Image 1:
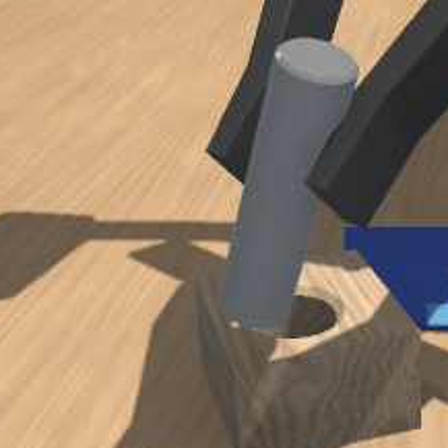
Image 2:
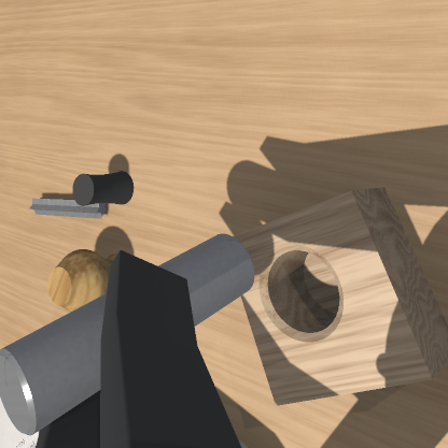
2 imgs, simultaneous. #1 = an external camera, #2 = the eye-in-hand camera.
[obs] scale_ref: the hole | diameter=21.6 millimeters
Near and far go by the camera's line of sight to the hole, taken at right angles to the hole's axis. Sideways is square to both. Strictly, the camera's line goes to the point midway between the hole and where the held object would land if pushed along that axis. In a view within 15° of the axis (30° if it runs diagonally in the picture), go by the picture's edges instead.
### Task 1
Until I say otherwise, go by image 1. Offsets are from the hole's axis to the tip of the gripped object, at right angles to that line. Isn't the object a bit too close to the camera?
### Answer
Yes
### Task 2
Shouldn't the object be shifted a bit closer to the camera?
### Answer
No
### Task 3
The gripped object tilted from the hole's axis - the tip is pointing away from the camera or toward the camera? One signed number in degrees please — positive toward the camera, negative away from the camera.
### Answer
-13.1
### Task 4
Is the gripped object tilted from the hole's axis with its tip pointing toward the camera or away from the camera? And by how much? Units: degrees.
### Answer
13.1° away
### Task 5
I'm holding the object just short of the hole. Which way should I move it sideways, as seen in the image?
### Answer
Right.
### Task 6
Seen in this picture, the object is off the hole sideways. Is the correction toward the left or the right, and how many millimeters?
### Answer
Toward the right, 9.6 mm
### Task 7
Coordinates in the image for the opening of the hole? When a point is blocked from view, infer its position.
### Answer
[293, 310]
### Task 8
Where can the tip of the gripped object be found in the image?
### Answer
[253, 305]
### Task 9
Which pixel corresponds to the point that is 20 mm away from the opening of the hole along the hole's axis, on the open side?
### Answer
[289, 238]
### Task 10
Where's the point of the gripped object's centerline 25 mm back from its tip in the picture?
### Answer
[275, 222]
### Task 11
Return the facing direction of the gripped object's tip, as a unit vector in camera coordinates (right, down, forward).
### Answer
[-0.18, 0.82, 0.54]
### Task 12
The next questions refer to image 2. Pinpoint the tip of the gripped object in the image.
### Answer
[233, 261]
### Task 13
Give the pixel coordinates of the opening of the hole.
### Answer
[299, 292]
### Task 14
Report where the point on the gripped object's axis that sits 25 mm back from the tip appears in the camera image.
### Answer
[167, 300]
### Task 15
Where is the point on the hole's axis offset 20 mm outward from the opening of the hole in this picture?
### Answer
[263, 307]
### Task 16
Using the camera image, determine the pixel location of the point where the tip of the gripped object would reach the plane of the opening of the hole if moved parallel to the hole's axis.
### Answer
[251, 257]
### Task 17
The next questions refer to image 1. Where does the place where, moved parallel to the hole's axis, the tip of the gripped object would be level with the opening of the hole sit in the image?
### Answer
[255, 343]
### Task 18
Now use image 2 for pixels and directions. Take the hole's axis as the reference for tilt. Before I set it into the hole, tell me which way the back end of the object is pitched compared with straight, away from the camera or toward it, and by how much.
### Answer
Away from the camera by 16.1°
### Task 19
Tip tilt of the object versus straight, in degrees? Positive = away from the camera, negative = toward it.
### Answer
-16.1°
